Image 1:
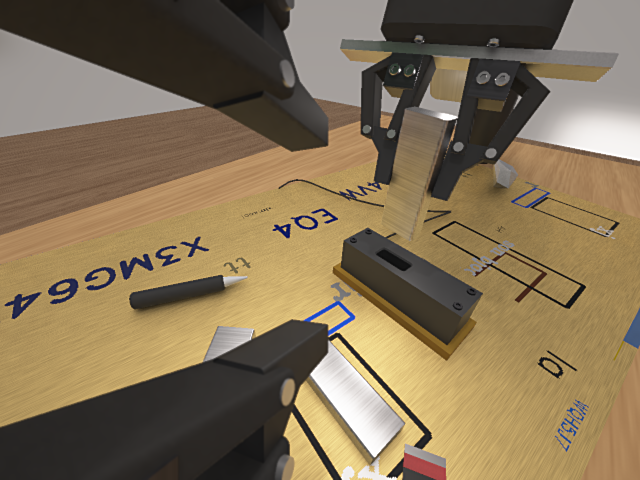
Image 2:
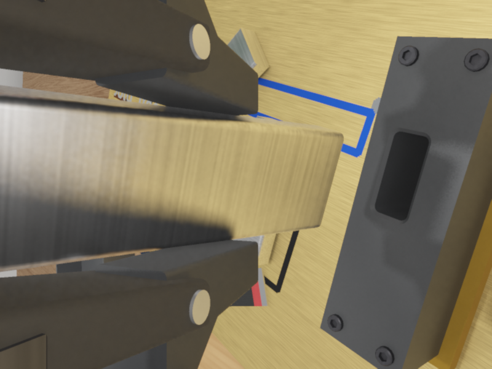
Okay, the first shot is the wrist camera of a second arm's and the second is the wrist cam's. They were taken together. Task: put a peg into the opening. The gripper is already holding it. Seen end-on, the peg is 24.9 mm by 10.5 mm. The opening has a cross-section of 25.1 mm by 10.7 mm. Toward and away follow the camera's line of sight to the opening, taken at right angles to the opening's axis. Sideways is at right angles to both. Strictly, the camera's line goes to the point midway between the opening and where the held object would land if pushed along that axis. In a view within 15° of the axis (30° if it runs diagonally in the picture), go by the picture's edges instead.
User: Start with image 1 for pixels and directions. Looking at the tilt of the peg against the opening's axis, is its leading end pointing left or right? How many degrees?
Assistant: 1° left
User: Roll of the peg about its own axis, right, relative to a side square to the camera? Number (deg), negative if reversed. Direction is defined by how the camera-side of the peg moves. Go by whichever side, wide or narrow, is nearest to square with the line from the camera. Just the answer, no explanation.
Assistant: -30
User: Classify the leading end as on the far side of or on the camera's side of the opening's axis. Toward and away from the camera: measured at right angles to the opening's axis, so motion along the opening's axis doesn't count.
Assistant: camera's side
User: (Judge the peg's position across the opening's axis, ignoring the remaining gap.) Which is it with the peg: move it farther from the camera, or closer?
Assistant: Move it farther from the camera, 7 mm.
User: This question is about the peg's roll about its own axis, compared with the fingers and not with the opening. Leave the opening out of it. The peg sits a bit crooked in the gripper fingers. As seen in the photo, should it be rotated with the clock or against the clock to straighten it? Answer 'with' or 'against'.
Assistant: against
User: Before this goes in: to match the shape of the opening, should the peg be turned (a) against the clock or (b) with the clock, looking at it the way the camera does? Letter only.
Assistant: a
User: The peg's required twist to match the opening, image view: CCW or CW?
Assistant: CCW
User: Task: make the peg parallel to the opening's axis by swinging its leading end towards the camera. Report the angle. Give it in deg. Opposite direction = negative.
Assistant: 1
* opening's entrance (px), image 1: [393, 258]
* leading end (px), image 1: [399, 229]
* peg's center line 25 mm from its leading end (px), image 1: [408, 195]
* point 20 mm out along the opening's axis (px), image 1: [398, 236]
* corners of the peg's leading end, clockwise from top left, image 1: [379, 223], [389, 218], [420, 235], [410, 241]
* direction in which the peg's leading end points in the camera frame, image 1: [-0.04, 0.79, 0.61]
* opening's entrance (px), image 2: [398, 175]
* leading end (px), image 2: [315, 176]
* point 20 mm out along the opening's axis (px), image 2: [361, 174]
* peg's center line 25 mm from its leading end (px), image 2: [240, 177]
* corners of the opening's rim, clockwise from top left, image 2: [393, 129], [429, 137], [403, 222], [371, 210]
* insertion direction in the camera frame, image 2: [0.74, 0.00, 0.67]
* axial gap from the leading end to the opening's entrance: 30 mm
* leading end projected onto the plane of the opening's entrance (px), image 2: [377, 178]
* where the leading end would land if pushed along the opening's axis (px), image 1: [390, 264]
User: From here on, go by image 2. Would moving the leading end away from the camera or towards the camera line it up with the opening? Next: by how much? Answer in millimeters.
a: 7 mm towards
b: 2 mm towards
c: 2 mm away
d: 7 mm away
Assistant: a
